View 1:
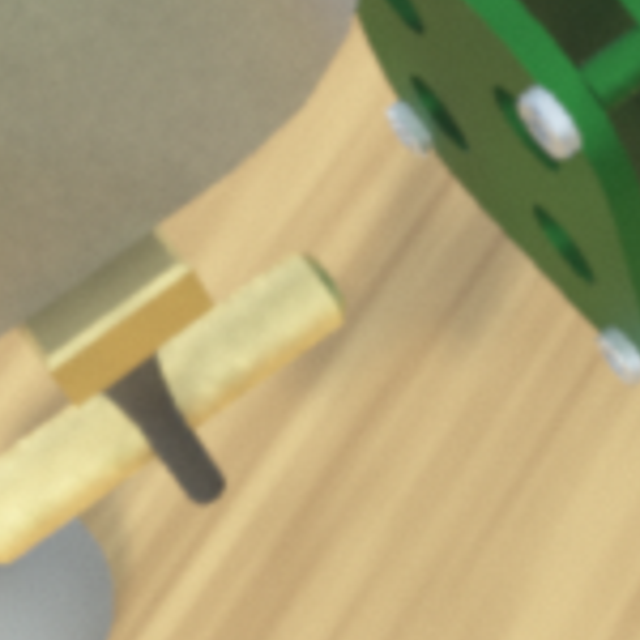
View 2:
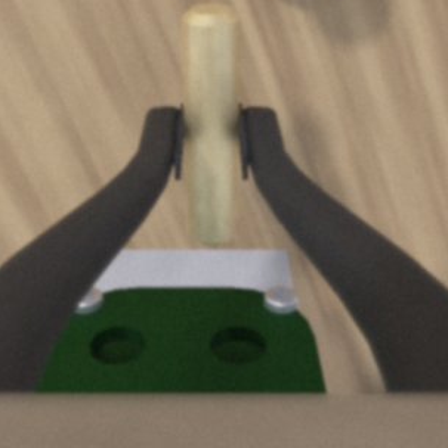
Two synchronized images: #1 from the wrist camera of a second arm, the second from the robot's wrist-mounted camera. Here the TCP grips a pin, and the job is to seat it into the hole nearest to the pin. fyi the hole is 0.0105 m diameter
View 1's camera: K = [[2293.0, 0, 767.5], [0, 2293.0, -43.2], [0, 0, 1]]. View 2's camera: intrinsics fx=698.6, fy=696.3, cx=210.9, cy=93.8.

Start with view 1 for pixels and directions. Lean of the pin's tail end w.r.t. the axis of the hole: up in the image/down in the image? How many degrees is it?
up, 1 degree
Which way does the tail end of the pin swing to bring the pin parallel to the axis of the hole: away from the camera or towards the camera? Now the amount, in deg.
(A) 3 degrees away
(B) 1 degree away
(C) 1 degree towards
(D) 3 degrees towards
A
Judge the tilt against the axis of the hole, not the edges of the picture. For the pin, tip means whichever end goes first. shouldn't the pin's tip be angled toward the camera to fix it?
yes
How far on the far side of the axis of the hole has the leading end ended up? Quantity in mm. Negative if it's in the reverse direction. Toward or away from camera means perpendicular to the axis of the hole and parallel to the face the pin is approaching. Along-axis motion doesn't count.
2.3
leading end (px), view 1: (327, 280)
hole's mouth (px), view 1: (439, 113)
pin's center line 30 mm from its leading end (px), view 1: (82, 453)
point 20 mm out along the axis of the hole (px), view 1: (286, 224)
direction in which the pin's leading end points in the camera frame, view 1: [0.76, -0.53, 0.38]
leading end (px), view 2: (212, 235)
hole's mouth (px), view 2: (238, 344)
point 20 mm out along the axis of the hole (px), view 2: (239, 251)
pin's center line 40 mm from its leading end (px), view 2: (210, 27)
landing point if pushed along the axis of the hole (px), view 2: (212, 323)
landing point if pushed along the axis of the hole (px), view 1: (476, 169)
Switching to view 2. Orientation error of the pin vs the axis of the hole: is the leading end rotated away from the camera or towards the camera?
away
